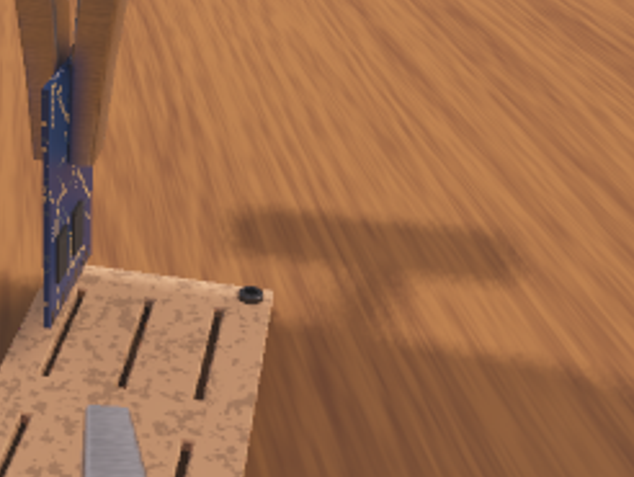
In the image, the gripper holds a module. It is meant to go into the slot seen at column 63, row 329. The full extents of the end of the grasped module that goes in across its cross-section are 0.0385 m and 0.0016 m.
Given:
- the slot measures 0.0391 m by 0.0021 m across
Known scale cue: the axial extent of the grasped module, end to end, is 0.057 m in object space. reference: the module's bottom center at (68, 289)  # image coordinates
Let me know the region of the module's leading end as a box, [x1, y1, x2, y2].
[43, 254, 91, 329]
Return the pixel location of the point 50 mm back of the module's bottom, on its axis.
(69, 91)
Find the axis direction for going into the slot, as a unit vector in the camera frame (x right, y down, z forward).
[-0.03, 0.83, 0.56]
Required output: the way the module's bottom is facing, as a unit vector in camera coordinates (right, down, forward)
[-0.01, 0.85, 0.53]
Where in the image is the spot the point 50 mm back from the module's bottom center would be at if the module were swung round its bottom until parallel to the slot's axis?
(73, 94)
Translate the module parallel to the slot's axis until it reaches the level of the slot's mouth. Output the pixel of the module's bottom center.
(68, 312)
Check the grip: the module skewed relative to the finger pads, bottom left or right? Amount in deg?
right, 1°
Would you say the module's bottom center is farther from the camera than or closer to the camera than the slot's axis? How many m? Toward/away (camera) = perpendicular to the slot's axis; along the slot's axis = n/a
farther, 0.0076 m
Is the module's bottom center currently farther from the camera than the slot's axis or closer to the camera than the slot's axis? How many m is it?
farther, 0.0076 m
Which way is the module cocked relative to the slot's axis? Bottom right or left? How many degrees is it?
right, 1°
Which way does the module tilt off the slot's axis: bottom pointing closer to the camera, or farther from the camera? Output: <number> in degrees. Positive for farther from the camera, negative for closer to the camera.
-2
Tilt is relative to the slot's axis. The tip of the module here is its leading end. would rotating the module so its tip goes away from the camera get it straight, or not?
yes
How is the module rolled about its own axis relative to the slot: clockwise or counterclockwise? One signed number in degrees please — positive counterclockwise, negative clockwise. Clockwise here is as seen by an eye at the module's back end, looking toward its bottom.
-1
